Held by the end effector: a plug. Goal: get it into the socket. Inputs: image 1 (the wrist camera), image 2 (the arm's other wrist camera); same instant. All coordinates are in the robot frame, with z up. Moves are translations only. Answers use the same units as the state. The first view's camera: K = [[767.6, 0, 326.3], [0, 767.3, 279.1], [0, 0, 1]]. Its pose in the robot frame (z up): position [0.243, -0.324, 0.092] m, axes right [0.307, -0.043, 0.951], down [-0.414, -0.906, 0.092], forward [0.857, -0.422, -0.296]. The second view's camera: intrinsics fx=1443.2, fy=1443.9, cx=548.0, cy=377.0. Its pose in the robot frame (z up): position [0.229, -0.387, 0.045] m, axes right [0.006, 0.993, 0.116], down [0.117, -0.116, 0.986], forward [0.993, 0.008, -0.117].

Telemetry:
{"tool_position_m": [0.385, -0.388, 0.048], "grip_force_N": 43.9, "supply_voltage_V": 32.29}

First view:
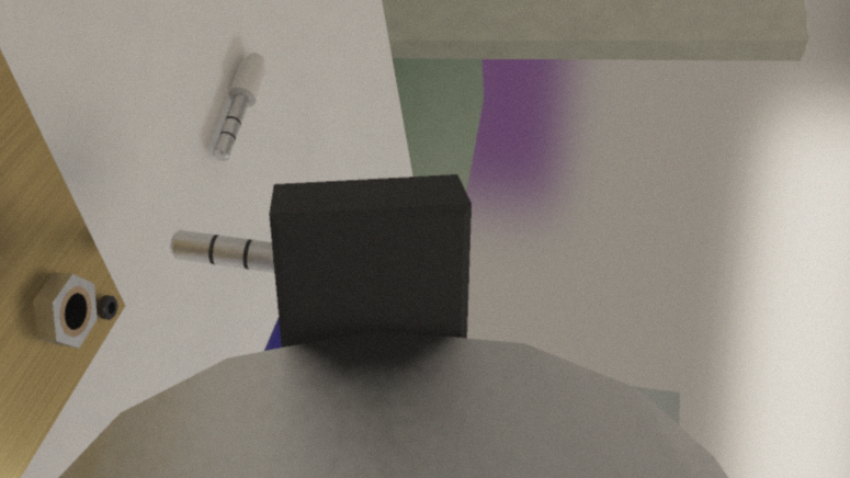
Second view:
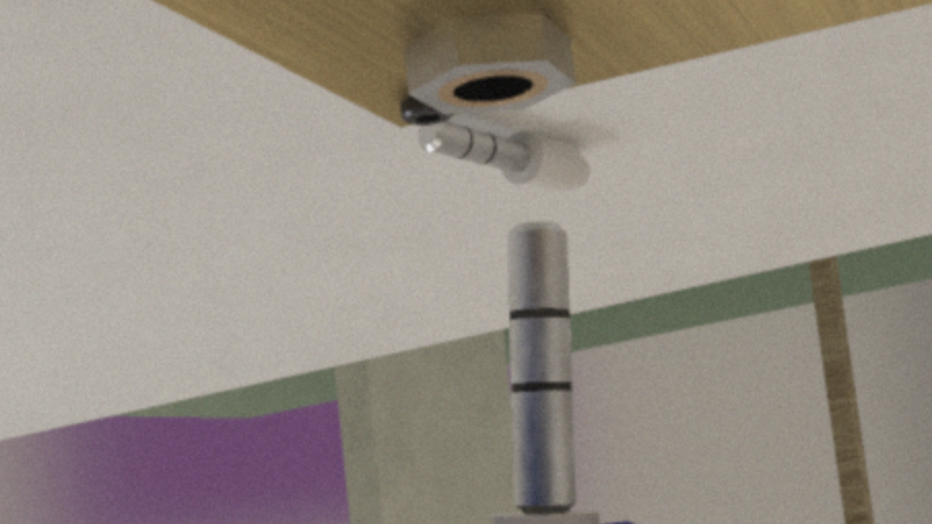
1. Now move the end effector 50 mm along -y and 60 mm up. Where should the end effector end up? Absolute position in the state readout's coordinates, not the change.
[0.385, -0.438, 0.108]
